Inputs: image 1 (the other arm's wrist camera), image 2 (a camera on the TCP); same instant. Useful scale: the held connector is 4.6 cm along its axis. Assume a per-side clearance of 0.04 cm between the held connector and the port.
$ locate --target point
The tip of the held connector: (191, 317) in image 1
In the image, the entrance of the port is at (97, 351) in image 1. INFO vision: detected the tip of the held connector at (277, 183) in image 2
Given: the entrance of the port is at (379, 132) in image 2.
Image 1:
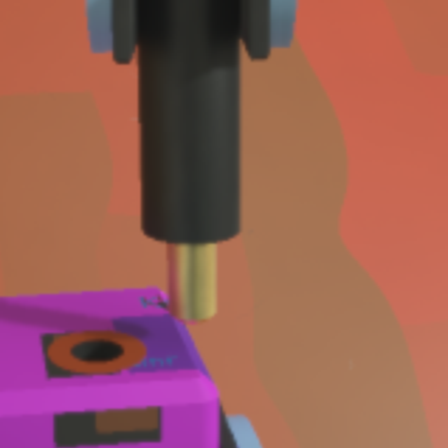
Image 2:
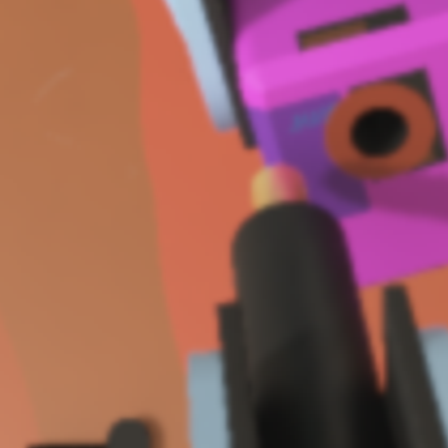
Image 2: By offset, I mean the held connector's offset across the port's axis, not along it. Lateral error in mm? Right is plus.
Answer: -11 mm

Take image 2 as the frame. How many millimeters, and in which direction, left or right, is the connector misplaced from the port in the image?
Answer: 11 mm, left

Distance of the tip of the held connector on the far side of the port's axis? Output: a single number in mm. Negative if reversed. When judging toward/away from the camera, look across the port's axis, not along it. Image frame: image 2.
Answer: 1

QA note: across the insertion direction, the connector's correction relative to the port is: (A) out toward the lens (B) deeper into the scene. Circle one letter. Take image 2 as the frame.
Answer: A

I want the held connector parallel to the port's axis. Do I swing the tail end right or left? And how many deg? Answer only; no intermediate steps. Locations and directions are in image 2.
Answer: 0 deg

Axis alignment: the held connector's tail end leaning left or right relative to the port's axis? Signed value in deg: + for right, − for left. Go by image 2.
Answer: 0

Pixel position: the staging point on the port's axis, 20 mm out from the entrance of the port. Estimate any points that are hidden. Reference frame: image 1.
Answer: (91, 187)

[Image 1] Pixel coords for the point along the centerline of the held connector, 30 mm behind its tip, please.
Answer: (189, 64)

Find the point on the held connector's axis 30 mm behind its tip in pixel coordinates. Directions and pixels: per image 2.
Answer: (313, 389)

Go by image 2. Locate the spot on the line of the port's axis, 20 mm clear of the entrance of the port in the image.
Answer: (413, 250)

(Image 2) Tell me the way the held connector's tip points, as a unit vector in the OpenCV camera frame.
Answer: [-0.10, -0.39, 0.92]

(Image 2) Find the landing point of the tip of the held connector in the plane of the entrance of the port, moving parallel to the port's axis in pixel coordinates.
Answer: (274, 165)

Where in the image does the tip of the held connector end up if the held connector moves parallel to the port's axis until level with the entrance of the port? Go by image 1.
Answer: (192, 342)

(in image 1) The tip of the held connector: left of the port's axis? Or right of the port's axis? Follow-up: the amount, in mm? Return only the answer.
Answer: right, 11 mm

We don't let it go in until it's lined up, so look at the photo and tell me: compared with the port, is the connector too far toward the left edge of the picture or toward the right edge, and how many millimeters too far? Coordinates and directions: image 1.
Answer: Toward the right edge, 11 mm
